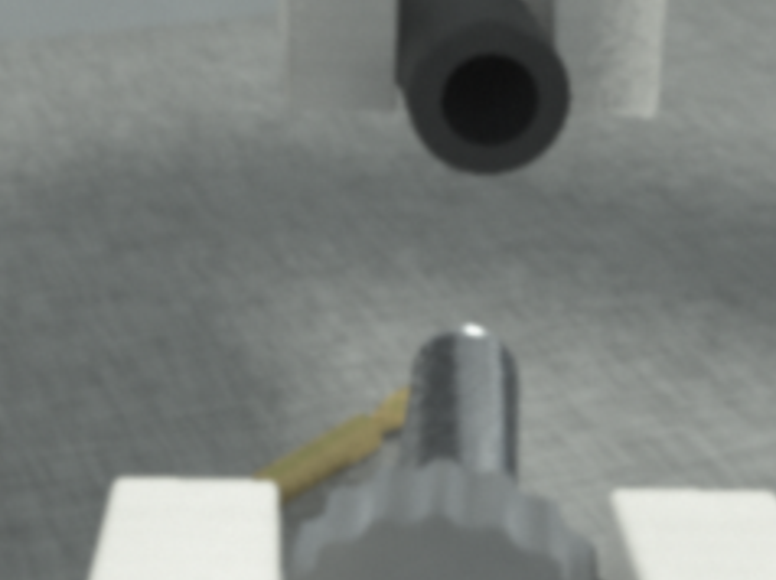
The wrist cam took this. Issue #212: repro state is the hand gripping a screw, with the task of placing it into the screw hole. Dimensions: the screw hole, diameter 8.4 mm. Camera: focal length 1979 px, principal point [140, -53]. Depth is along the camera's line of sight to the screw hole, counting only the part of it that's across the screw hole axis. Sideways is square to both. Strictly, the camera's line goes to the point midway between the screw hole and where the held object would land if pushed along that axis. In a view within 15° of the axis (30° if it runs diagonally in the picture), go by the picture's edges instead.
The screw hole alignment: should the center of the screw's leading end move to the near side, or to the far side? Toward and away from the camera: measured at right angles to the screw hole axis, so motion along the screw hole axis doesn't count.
near side

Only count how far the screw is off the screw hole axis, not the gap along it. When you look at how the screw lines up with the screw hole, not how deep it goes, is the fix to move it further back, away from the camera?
No

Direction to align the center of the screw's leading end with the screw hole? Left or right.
right

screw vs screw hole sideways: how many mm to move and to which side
9.6 mm, right

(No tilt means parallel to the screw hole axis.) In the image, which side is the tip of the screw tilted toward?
Right

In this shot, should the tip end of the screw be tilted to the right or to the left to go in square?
It should be tilted to the left.

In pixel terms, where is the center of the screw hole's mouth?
[489, 100]

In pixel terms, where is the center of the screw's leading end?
[465, 373]

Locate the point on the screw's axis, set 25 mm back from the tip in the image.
[450, 551]

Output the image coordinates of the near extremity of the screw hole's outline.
[473, 56]

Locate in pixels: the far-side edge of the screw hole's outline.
[506, 143]

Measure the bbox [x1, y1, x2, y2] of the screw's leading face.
[413, 325, 518, 422]

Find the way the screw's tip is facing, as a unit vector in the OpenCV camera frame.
[0.19, -0.23, 0.95]

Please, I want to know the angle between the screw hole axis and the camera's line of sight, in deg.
20°

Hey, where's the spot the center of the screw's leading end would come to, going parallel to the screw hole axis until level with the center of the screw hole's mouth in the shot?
[421, 230]

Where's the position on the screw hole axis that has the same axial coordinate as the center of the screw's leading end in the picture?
[548, 221]
